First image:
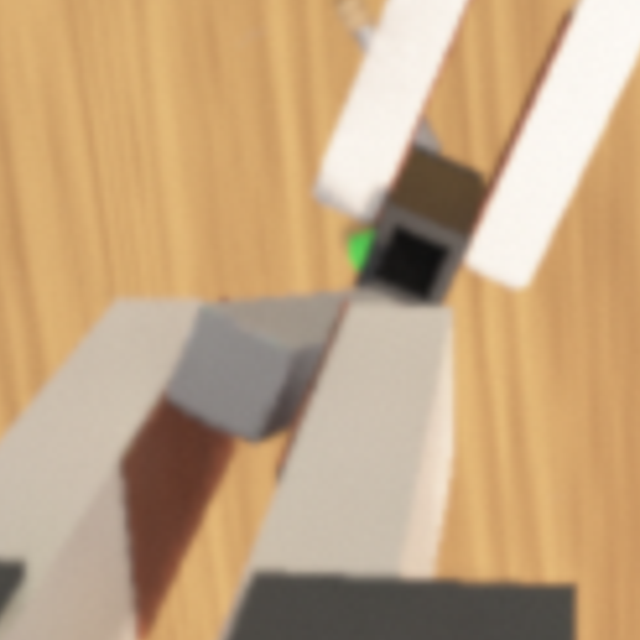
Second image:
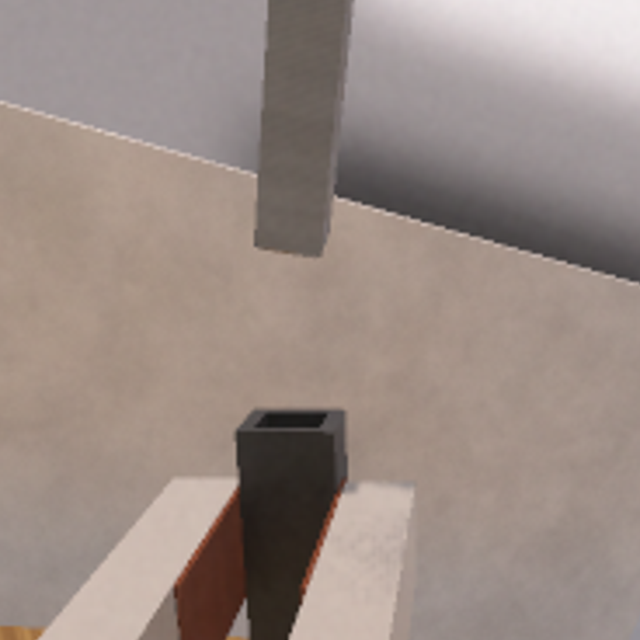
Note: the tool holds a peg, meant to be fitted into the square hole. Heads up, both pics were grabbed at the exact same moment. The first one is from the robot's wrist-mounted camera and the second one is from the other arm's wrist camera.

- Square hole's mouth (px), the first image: x=411, y=263
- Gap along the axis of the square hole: 22.7 mm
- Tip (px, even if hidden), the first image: x=384, y=331
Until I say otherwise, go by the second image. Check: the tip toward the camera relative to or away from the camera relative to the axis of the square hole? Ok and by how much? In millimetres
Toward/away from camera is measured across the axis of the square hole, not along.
2.6 mm away
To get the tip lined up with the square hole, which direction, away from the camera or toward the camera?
Toward
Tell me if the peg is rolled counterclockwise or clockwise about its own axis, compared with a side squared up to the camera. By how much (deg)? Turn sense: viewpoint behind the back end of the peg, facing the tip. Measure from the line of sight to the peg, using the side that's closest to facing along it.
7 degrees clockwise
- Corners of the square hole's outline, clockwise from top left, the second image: x=266, y=412, x=328, y=412, x=320, y=428, x=254, y=427
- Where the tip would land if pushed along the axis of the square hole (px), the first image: x=401, y=278
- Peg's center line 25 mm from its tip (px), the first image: x=349, y=341
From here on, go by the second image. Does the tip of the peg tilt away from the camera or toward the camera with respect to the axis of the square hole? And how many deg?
16 degrees away
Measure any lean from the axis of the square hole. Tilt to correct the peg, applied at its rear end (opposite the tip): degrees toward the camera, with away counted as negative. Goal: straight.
-16°
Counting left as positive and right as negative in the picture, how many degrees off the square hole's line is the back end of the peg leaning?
-7°
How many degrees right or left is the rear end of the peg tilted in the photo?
7° right.
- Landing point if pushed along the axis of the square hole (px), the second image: x=299, y=415
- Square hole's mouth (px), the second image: x=292, y=419
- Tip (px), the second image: x=292, y=243
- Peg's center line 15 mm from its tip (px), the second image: x=302, y=121
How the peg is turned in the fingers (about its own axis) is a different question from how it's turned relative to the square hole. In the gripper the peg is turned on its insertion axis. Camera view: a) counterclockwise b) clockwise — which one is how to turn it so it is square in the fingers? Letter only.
a
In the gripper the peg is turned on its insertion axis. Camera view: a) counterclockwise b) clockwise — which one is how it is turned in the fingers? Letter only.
b
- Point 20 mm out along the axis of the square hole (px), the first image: x=398, y=308
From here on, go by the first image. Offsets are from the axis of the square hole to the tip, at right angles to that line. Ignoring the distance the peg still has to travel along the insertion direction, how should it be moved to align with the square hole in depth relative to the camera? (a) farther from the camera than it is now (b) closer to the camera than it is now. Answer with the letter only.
b
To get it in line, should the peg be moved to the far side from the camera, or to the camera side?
To the camera side, 2.6 mm.
